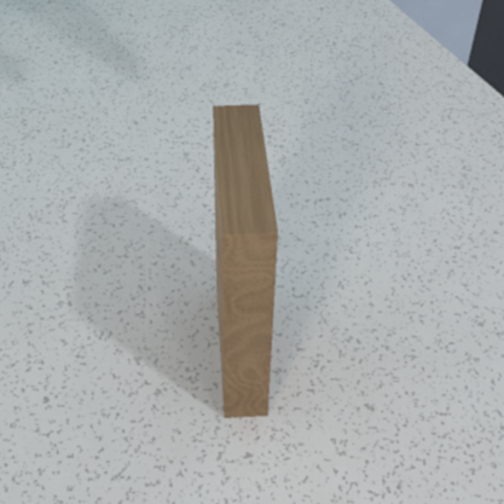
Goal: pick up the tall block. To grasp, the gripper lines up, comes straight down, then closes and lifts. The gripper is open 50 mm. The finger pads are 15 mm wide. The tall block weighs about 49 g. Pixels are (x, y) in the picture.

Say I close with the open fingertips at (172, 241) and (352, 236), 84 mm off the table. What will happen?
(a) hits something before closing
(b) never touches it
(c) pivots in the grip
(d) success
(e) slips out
d
